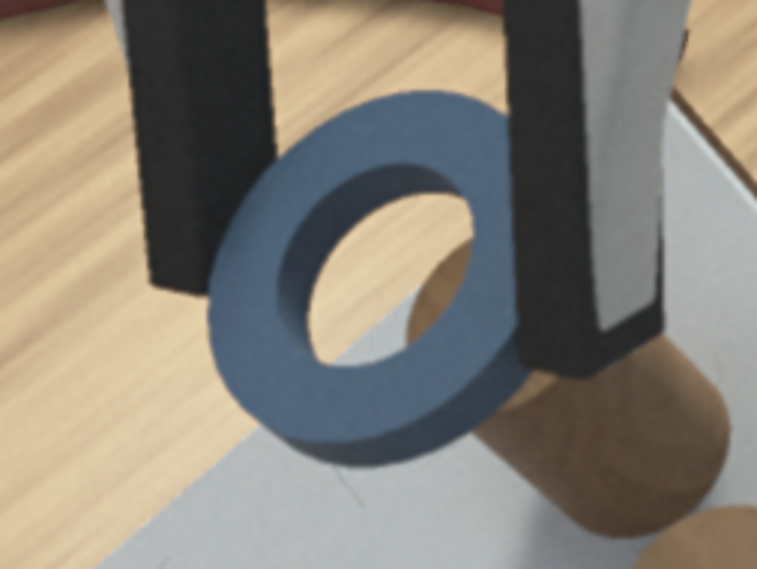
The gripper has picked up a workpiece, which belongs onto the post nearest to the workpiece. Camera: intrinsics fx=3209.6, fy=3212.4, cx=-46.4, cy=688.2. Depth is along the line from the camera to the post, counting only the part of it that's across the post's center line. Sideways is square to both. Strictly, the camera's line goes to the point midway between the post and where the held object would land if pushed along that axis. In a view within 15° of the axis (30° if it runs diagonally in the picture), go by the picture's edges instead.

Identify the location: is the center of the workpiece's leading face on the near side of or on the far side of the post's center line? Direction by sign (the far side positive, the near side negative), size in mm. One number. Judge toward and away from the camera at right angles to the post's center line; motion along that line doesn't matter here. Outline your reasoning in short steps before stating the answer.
Leading end at (405, 293), post at (498, 317)
Gap along the axis ≈ 10.5 mm
Pushed straight on, it lands at (452, 335)
Its miss has a component of 21.0 px to the far side
Scale that way ≈ 7.64 px/mm
Offset = 21.0 / 7.64 = 2.7 mm
Final answer: 2.7

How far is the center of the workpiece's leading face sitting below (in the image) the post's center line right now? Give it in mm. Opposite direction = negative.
4.5

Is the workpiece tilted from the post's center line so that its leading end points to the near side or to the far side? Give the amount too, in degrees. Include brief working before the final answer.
If it were straight, the workpiece would be seen about 39° from end-on
It's seen about 40° from end-on
Its back end leans 40 - 39 = 1° to the far side, so its leading end points to the near side
Final answer: 1° to the near side

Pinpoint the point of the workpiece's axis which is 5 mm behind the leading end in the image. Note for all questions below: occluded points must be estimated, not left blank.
(381, 271)

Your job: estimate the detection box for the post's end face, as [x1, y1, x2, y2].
[405, 223, 594, 412]

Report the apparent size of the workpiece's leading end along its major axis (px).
388

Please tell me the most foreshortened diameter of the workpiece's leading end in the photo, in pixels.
290

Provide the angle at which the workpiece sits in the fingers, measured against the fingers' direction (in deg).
45

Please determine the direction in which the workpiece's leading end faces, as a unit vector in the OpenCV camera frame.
[0.59, 0.34, 0.74]

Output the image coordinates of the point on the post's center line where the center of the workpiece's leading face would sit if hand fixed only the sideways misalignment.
(451, 274)
